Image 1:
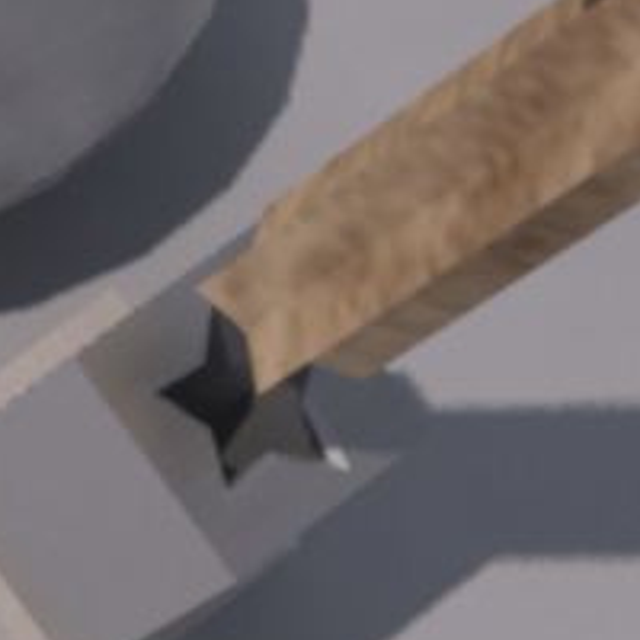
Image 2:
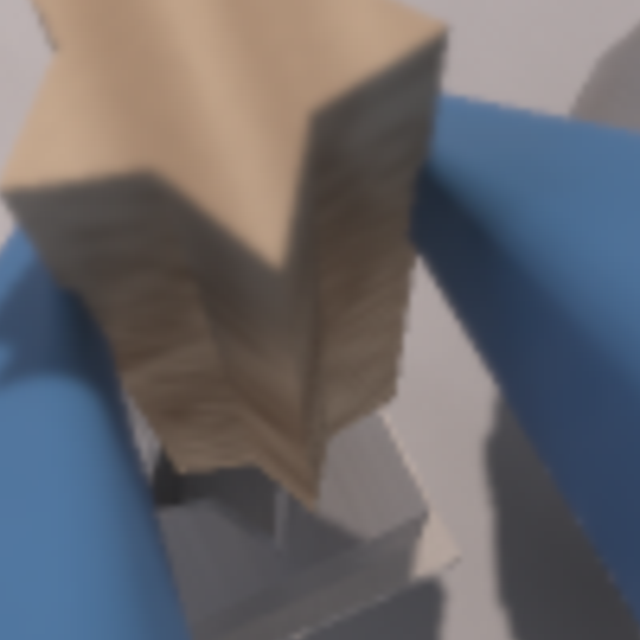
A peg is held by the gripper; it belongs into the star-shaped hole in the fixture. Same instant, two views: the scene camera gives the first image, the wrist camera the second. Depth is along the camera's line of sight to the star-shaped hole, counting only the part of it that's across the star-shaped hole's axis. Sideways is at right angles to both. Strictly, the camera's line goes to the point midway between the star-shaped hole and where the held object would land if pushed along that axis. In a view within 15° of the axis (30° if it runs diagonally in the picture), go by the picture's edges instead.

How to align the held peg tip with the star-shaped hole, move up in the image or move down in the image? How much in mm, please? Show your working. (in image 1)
Leading end at [289, 307], star-shaped hole at [254, 394]
Gap along the axis ≈ 11.6 mm
Pushed straight in, it lands at [231, 347]
Its miss has a component of 52.4 px up in the image
Scale that way ≈ 10.84 px/mm
Offset = 52.4 / 10.84 = 4.8 mm
Final answer: down, 4.8 mm
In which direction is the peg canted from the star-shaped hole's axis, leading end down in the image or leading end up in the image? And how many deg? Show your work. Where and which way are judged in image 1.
Leading end at [289, 307]
50 mm back along its center line: [571, 114]
If it were straight, that would be at [571, 114]
The difference has a component of 0.0 px down in the image
At about 12.07 px/mm, that's 0.0 / 12.07 = 0.0 mm
Its rear end leans asin(0.0 / 50) = 0° that way
Final answer: 0°
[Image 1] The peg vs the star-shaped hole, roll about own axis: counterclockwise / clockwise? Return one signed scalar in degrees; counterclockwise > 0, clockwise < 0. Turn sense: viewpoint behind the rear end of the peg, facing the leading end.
-7
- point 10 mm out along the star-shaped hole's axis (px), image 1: [304, 361]
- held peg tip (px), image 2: [274, 401]
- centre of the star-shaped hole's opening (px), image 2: [221, 434]
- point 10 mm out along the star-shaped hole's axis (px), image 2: [215, 418]
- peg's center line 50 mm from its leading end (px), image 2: [248, 285]
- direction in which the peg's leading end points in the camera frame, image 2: [0.20, 0.22, 0.96]
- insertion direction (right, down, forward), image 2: [0.20, 0.22, 0.96]
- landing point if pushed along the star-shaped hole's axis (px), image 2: [278, 420]
